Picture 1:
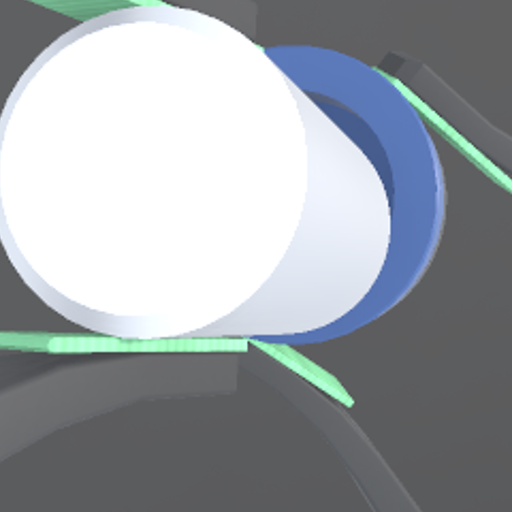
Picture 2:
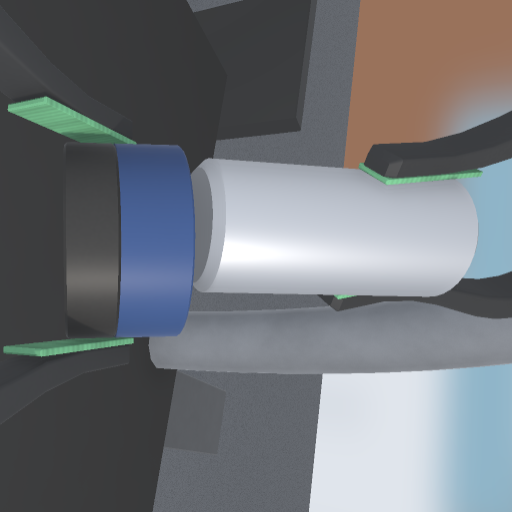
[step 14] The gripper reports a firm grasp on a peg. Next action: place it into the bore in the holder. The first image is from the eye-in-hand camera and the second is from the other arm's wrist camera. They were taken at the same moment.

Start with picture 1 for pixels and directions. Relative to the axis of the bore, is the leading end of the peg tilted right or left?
right
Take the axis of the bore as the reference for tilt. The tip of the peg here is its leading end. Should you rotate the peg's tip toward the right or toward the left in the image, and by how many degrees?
Toward the left, 2°
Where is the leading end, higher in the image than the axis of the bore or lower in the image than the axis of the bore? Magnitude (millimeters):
lower, 5 mm
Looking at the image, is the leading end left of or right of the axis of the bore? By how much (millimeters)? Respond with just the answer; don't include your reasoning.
0 mm
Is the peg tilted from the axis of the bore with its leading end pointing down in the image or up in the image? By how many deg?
down, 4°
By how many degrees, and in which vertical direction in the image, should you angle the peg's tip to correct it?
4° up
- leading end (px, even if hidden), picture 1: (286, 227)
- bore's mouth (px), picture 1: (288, 195)
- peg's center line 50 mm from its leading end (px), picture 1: (173, 183)
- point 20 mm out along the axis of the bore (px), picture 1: (259, 188)
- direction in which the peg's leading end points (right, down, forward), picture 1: [0.23, 0.04, 0.97]
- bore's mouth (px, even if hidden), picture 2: (174, 242)
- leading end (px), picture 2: (194, 225)
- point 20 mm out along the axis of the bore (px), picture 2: (261, 242)
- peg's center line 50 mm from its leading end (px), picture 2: (398, 235)
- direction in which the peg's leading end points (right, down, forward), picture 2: [-0.98, -0.02, -0.20]
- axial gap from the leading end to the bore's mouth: 4 mm
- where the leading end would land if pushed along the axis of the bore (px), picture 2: (177, 225)
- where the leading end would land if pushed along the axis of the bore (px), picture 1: (291, 228)
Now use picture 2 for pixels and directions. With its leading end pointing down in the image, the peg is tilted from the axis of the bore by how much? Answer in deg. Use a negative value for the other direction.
-2
